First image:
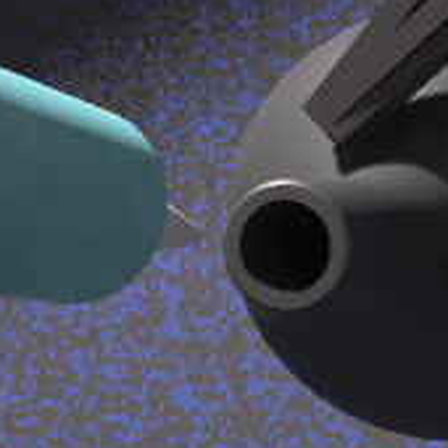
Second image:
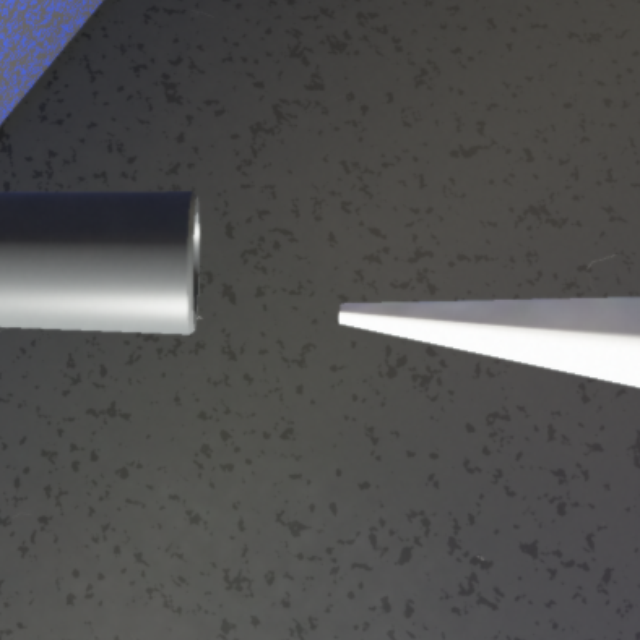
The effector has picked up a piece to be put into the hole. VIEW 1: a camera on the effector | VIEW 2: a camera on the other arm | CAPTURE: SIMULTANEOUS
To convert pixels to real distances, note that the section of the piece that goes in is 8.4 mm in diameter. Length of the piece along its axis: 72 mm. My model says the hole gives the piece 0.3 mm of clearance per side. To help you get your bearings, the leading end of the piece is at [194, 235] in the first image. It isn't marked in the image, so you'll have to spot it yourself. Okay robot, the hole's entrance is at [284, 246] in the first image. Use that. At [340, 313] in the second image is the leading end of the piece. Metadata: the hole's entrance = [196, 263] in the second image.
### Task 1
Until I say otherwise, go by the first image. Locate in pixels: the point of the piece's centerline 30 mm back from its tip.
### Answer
[64, 202]
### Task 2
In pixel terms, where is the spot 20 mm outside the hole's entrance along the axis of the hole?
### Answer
[208, 258]
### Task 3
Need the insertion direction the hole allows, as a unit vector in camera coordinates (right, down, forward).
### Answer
[0.48, 0.00, 0.88]
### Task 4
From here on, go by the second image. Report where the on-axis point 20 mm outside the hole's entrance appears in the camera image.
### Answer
[455, 267]
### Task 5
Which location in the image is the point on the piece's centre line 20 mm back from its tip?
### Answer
[623, 339]
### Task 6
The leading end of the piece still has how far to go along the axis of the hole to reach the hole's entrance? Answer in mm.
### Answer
12 mm
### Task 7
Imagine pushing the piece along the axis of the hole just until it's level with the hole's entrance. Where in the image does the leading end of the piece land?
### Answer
[196, 308]
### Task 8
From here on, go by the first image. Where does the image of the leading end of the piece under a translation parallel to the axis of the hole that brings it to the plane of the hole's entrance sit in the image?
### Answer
[239, 230]
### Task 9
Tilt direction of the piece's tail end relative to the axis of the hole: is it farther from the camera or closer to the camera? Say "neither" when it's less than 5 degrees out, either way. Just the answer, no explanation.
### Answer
neither
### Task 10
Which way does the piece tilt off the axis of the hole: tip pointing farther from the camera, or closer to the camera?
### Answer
Farther
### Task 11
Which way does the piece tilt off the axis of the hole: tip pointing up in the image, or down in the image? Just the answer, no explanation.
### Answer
Down
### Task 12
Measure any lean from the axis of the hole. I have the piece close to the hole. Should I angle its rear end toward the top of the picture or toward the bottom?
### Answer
Bottom
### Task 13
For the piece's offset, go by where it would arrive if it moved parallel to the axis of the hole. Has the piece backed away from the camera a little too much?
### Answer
Yes
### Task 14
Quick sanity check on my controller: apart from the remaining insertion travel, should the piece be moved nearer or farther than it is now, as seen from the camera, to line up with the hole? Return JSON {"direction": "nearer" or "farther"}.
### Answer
{"direction": "nearer"}
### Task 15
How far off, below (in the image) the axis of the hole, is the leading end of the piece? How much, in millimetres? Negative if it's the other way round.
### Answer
-2
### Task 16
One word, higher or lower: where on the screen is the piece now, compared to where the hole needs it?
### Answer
higher
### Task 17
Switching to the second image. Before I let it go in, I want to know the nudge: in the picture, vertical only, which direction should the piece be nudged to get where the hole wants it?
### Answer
Up
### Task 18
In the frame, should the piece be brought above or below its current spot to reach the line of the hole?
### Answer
Above
